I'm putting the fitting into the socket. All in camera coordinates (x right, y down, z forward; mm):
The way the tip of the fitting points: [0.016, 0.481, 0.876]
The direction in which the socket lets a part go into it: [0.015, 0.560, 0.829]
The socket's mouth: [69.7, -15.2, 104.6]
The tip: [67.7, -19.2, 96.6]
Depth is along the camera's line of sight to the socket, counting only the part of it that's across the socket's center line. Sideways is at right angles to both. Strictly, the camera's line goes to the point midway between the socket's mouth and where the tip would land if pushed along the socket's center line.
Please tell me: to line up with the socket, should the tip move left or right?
right
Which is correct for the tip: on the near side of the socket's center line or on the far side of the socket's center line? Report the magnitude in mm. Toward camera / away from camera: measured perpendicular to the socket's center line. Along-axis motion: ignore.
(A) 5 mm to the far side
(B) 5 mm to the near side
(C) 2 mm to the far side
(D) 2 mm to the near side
D
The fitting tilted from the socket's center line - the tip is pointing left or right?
left
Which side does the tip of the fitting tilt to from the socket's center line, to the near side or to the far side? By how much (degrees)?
far side, 3.8°
